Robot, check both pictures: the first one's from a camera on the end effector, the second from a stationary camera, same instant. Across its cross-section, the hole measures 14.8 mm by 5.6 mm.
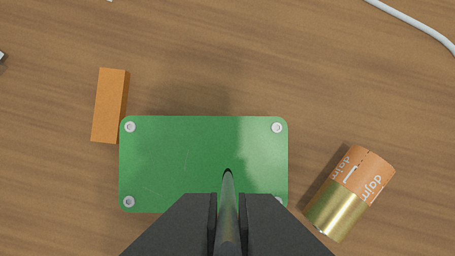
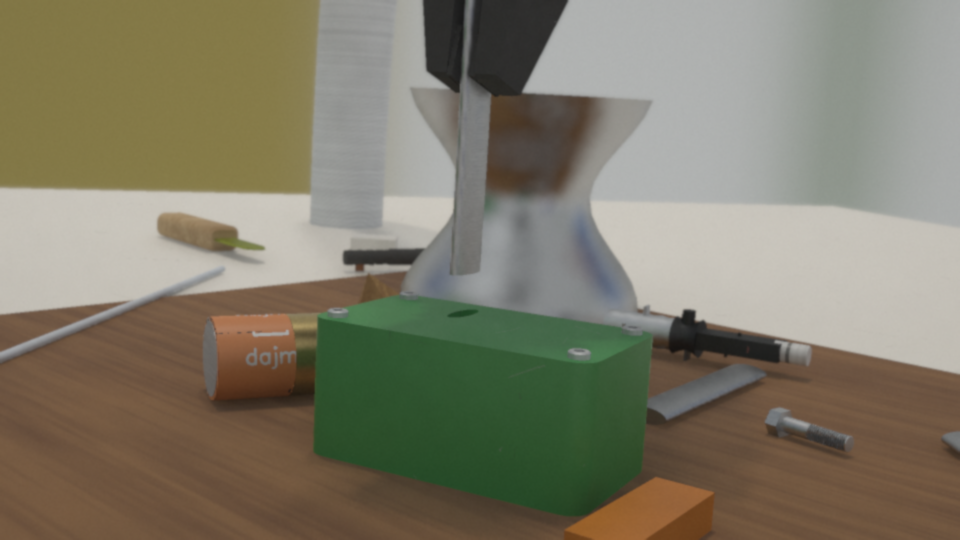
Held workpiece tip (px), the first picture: (227,188)
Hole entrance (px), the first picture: (227,183)
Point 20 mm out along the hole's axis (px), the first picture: (227,192)
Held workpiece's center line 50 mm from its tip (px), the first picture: (227,225)
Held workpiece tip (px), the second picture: (465,272)
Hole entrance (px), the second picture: (463,313)
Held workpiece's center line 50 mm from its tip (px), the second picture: (475,89)
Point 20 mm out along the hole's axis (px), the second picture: (466,242)
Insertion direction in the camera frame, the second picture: [-0.05, 0.99, 0.16]
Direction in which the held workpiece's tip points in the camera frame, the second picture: [-0.06, 0.99, 0.16]
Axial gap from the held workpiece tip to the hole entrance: 11.6 mm
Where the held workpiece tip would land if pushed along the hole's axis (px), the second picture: (463,313)
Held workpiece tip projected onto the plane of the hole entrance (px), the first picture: (227,183)

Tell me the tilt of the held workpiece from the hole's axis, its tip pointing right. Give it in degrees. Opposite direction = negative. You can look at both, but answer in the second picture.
0

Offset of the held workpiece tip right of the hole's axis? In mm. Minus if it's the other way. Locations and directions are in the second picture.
0.0

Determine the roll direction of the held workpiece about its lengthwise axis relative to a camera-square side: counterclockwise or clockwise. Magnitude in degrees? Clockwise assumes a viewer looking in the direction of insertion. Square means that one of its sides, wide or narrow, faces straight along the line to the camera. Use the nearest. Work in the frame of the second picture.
Clockwise, 29°

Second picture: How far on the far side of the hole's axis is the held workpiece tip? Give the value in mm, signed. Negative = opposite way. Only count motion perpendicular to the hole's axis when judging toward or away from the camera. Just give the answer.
0.0

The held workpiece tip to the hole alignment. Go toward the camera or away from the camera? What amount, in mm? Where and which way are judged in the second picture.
0.0 mm
